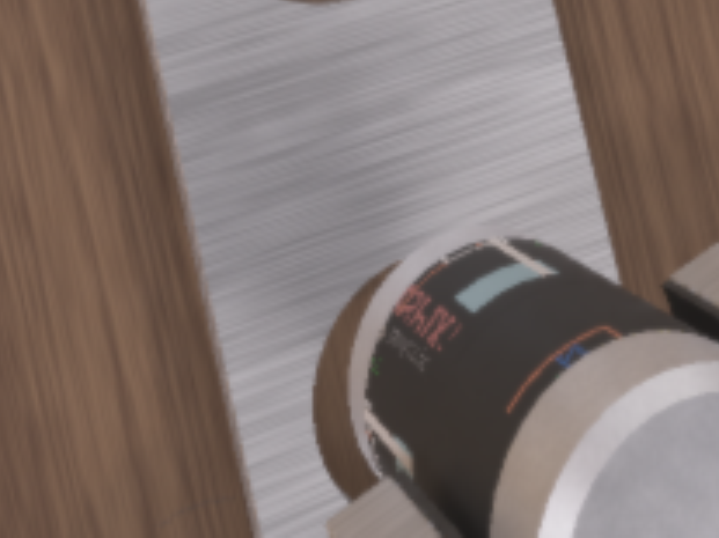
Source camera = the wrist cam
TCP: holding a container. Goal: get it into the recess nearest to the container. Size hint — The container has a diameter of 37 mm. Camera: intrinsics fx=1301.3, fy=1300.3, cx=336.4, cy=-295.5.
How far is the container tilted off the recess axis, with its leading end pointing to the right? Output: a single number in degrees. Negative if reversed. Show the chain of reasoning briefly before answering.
Leading end at (472, 363)
30 mm back along its center line: (583, 459)
If it were straight, that would be at (578, 451)
The difference has a component of 4.8 px to the right
At about 7.96 px/mm, that's 4.8 / 7.96 = 0.6 mm
Its rear end leans asin(0.6 / 30) = 1° that way, so its leading end points to the left
Final answer: -1
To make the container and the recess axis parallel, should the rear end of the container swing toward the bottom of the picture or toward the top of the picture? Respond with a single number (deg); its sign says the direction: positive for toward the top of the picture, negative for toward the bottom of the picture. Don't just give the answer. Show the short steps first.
Leading end at (472, 363)
30 mm back along its center line: (583, 459)
If it were straight, that would be at (578, 451)
The difference has a component of 8.5 px toward the bottom of the picture
At about 9.45 px/mm, that's 8.5 / 9.45 = 0.9 mm
Its rear end leans asin(0.9 / 30) = 2° that way, so its leading end points toward the top of the picture
Final answer: 2
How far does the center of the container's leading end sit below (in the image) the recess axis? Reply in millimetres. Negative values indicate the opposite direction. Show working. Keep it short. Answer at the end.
Leading end at (472, 363), recess at (440, 389)
Gap along the axis ≈ 30.3 mm
Pushed straight in, it lands at (395, 299)
Its miss has a component of 95.1 px toward the top of the picture
Scale that way ≈ 6.74 px/mm
Offset = 95.1 / 6.74 = 14.1 mm
Final answer: -14.1
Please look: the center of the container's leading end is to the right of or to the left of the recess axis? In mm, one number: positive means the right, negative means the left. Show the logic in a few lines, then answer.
Leading end at (472, 363), recess at (440, 389)
Gap along the axis ≈ 30.3 mm
Pushed straight in, it lands at (395, 299)
Its miss has a component of 44.2 px to the left
Scale that way ≈ 5.97 px/mm
Offset = 44.2 / 5.97 = 7.4 mm
Final answer: -7.4
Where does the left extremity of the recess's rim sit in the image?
(312, 405)
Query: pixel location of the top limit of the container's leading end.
(472, 237)
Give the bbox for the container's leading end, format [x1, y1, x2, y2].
[358, 237, 579, 494]
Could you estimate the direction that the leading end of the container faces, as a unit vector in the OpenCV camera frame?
[-0.32, 0.11, 0.94]
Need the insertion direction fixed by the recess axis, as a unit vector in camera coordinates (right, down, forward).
[-0.30, 0.14, 0.94]
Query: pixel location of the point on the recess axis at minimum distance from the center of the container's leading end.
(524, 468)
